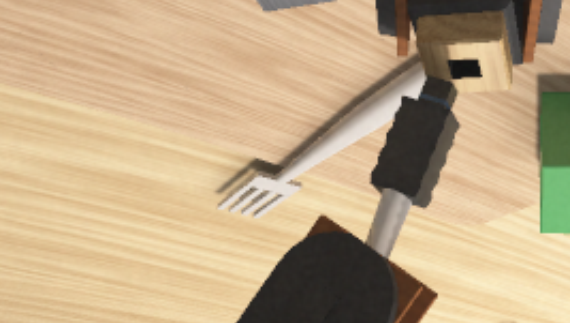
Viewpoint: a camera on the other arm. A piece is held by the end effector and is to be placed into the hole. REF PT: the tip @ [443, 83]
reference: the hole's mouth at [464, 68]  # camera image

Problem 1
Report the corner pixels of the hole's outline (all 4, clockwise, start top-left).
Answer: [446, 60], [478, 58], [482, 77], [451, 79]
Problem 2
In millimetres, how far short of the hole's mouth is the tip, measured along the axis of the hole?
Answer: 1.4 mm
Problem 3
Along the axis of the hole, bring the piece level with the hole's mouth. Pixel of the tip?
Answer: [443, 76]
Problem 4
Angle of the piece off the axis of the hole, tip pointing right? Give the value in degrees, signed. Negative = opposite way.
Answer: 17.4
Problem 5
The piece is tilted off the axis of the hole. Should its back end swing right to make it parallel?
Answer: Yes
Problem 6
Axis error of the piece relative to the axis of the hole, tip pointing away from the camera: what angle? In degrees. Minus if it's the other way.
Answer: -21.4
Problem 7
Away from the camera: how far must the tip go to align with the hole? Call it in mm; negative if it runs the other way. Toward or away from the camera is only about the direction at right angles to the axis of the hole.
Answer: -2.0
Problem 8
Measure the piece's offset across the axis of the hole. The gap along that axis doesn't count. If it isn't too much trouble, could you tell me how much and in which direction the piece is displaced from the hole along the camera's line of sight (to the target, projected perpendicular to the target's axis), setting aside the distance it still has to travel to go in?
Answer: 2.0 mm away from the camera
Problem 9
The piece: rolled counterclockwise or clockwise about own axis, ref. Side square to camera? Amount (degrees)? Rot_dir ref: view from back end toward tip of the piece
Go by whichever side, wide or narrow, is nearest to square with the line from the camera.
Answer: Unclear from this view: probably between 4.0° counterclockwise and 33.0° counterclockwise. I'd look again from closer, or from another side.
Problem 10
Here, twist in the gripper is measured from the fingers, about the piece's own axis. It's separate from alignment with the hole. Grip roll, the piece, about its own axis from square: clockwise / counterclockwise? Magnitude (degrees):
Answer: Can't tell exactly from this view: probably between 18.0° clockwise and 11.0° counterclockwise. A closer look or another angle would help.
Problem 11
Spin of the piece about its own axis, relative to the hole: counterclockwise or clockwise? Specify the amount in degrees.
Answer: Unclear from this view: probably between 29.0° clockwise and 0.0°. I'd look again from closer, or from another side.
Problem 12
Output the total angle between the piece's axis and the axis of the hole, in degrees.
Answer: 27.3°
